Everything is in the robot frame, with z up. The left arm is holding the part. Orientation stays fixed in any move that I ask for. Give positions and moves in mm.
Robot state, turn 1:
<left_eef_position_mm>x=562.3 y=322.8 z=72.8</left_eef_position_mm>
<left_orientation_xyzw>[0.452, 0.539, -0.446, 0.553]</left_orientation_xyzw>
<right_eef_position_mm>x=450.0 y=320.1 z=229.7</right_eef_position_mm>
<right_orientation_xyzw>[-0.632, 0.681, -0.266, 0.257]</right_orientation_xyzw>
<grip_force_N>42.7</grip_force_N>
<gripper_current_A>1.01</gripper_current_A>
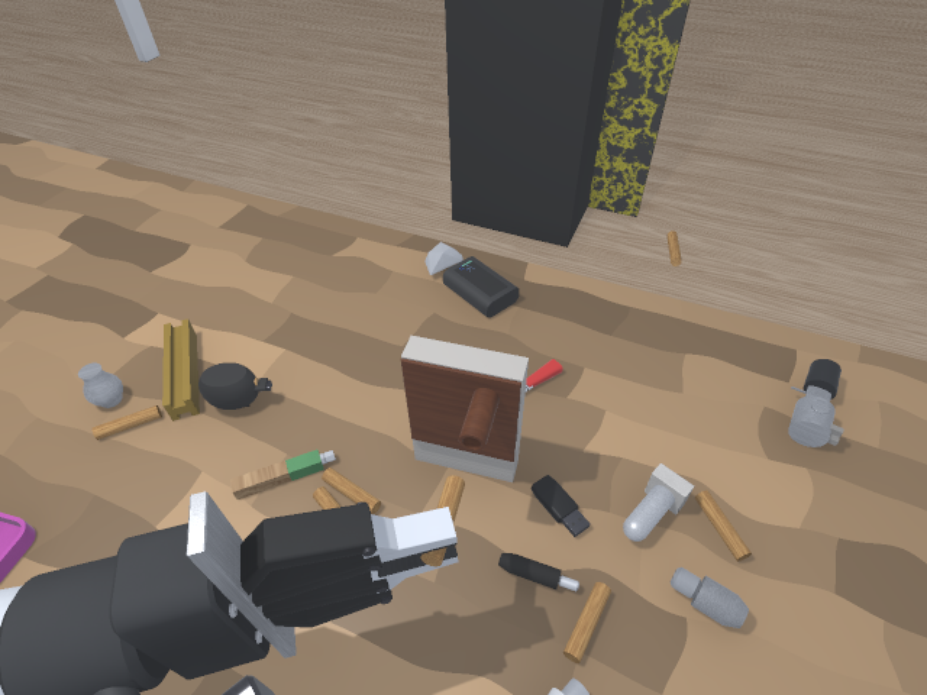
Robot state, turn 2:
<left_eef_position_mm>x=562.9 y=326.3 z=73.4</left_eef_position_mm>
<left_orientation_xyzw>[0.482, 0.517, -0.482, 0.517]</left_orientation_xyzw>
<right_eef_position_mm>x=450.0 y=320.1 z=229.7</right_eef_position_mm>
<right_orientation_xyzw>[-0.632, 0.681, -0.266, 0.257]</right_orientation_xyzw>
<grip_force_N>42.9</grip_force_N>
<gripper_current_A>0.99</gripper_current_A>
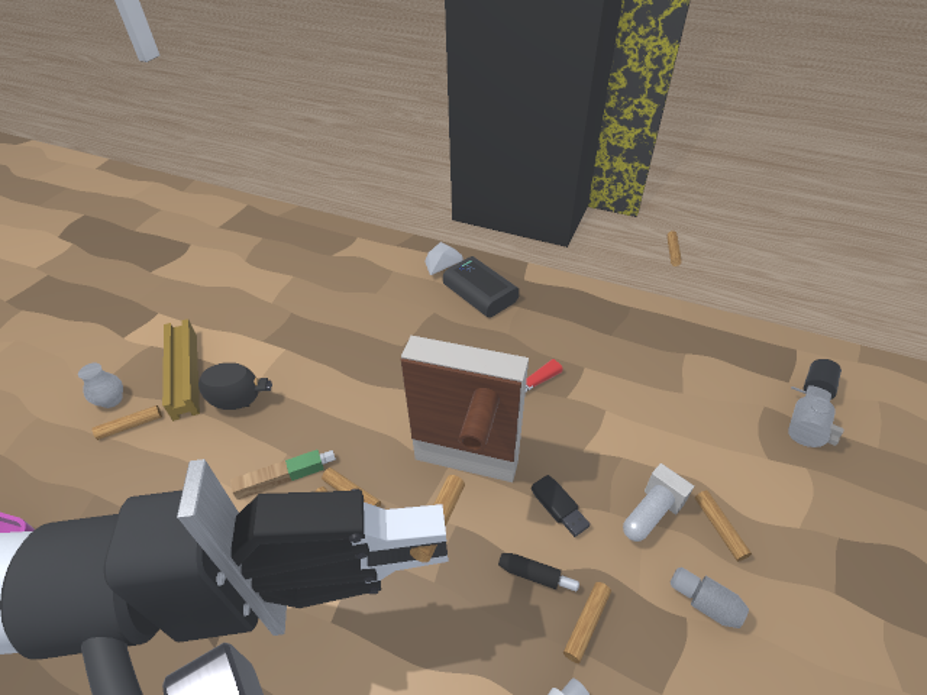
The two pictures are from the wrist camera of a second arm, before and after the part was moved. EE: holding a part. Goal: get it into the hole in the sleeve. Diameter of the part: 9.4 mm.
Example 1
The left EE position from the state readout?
x=562.9 y=326.3 z=73.4
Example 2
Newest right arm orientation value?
[-0.632, 0.681, -0.266, 0.257]
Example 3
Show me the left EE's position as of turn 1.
x=562.3 y=322.8 z=72.8
